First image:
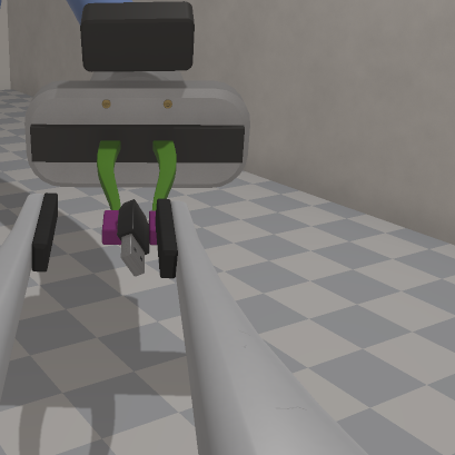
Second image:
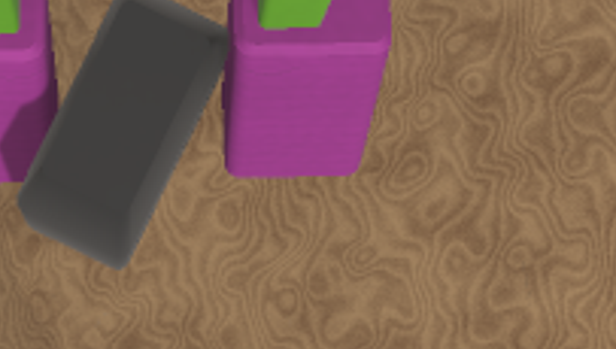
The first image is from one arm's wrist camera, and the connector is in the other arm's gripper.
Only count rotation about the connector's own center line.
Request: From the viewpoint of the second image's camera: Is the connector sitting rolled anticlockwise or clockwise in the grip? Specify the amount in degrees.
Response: 27° clockwise

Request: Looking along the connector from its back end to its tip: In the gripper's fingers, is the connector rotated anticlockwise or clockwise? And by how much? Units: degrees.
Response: 27° clockwise

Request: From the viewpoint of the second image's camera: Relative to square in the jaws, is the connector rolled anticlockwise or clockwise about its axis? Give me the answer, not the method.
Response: clockwise

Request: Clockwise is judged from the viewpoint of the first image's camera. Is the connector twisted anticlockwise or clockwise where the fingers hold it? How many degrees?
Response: 27° anticlockwise
